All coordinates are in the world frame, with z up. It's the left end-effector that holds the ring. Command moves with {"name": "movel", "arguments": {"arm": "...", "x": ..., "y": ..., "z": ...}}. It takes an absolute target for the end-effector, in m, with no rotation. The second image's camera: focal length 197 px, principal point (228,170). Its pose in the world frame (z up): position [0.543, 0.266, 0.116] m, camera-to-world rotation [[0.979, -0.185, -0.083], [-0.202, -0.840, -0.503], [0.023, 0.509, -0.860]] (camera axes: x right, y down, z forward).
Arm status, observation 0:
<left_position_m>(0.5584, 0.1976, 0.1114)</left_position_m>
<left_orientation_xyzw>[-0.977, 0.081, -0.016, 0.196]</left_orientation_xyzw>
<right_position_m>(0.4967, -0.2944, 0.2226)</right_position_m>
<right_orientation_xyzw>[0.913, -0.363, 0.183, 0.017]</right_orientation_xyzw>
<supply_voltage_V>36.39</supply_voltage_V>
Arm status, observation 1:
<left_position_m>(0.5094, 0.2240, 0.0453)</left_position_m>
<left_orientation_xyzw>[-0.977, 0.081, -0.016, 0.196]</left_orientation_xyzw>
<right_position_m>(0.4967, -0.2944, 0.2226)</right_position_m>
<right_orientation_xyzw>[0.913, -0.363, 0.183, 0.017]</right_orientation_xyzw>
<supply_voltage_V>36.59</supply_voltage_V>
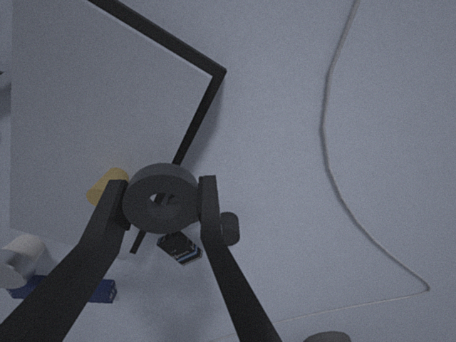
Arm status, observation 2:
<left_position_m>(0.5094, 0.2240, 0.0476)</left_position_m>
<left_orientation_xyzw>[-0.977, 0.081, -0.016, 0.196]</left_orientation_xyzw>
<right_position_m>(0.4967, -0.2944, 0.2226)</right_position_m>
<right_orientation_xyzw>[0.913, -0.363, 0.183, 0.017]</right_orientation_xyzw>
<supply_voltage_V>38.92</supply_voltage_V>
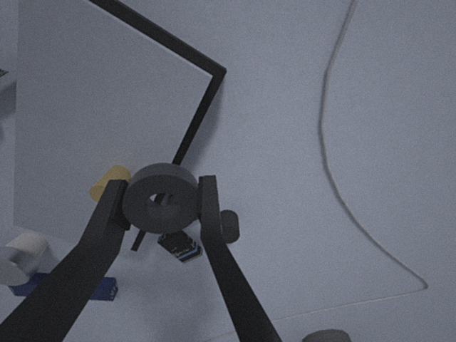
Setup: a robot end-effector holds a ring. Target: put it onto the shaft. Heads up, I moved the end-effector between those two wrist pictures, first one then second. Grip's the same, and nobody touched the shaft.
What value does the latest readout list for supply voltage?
38.92 V
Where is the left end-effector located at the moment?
(0.5094, 0.2240, 0.0476)
